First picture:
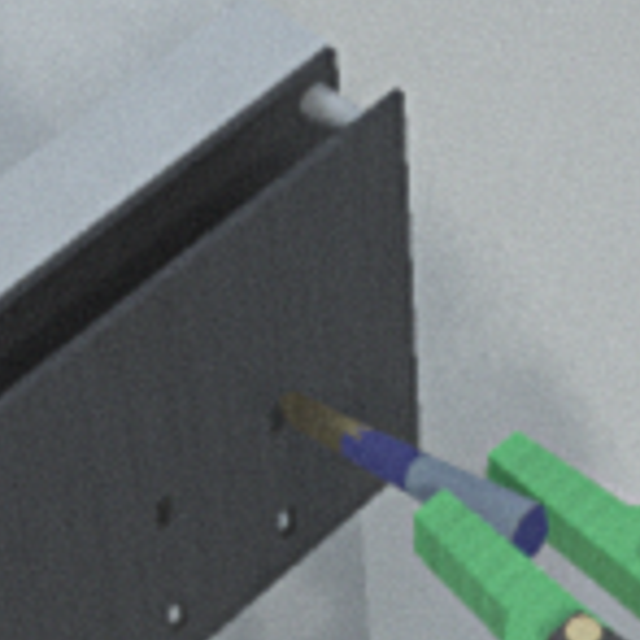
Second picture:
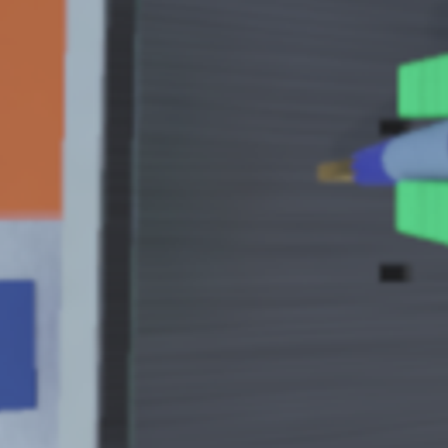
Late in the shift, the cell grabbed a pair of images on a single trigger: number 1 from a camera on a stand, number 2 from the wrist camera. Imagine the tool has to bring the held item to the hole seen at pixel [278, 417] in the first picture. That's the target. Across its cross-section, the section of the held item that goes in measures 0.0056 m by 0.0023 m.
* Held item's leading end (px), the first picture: (283, 403)
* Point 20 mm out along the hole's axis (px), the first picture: (378, 485)
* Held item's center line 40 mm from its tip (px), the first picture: (501, 518)
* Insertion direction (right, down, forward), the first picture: [-0.77, -0.51, 0.38]
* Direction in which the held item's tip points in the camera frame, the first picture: [-0.79, -0.41, 0.46]
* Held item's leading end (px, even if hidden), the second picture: (329, 174)
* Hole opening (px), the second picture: (395, 127)
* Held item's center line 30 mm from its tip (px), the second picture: (423, 156)
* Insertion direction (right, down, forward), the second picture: [-0.56, 0.06, 0.83]
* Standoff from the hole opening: 10.8 mm
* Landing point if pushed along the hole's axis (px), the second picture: (293, 177)
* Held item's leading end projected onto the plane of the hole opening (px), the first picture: (228, 366)
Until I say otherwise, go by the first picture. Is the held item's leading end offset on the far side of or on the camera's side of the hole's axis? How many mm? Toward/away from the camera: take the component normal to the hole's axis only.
Camera's side, 20.5 mm
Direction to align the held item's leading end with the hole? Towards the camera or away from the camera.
Away
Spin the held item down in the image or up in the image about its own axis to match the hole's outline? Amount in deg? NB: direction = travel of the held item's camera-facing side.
Can't tell exactly from this view: probably between 8° up and 20° down. I'd look again from closer, or from another side.
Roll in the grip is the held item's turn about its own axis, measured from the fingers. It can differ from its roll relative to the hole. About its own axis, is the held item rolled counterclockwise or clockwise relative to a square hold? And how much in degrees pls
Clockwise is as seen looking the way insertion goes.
Can't tell exactly from this view: probably between 11° clockwise and 17° counterclockwise. A closer look or another angle would help.
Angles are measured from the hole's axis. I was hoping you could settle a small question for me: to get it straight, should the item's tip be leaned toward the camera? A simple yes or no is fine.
Yes
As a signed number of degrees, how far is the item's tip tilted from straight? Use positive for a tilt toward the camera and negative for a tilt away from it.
-5°
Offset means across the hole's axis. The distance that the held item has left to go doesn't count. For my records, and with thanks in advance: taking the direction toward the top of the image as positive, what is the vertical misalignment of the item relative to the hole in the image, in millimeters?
+2.2 mm
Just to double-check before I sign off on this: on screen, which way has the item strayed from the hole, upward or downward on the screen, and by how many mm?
Upward, 2.2 mm
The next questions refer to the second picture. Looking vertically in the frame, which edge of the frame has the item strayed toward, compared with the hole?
The bottom edge
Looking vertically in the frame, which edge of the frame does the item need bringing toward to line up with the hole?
The top edge
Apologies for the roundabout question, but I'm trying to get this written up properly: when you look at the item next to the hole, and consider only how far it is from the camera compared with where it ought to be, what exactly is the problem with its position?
It's too close to the camera
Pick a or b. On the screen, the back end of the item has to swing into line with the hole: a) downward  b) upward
a
